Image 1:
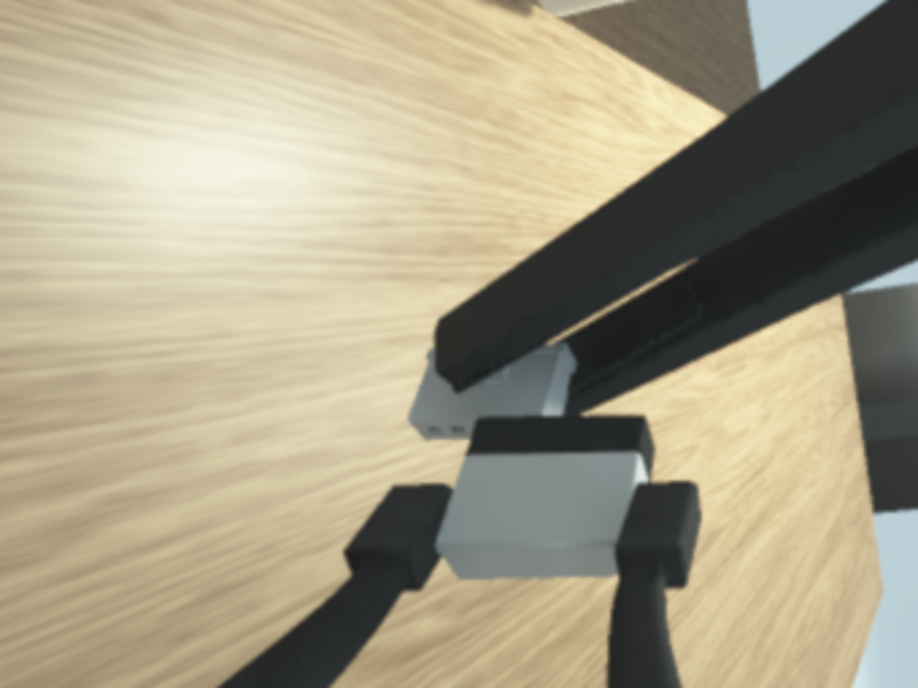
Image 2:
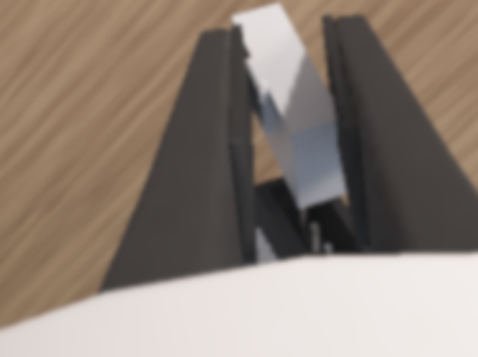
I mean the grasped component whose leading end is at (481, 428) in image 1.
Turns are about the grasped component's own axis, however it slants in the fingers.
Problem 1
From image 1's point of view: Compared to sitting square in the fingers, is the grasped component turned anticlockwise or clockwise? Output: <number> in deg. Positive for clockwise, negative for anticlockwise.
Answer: 15
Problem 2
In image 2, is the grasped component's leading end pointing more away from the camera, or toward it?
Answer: away
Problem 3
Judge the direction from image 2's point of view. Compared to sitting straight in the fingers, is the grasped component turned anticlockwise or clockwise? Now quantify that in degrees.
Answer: anticlockwise, 15°
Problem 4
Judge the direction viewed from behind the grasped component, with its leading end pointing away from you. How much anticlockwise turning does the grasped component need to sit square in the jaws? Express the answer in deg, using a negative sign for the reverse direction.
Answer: -15
